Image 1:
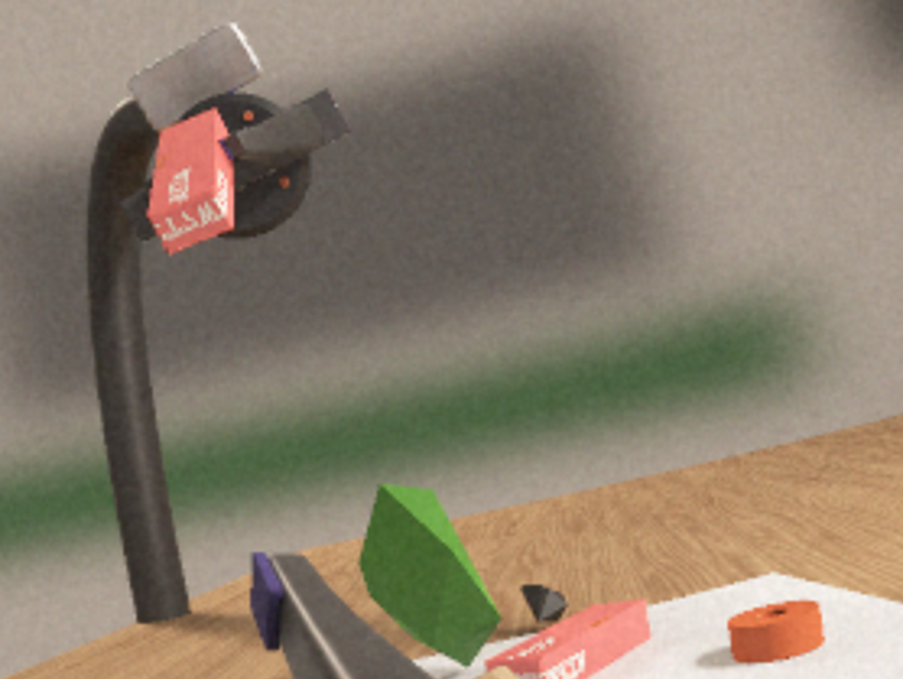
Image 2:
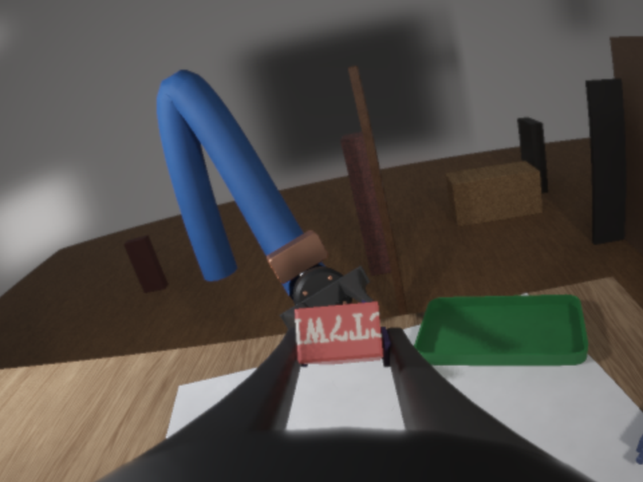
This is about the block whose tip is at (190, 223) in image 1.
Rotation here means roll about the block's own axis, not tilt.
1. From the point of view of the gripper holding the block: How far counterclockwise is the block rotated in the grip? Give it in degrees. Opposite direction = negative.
5

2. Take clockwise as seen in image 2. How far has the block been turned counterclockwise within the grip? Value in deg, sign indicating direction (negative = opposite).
5

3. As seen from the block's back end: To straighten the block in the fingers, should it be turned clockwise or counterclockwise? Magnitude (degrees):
Clockwise, 5 degrees
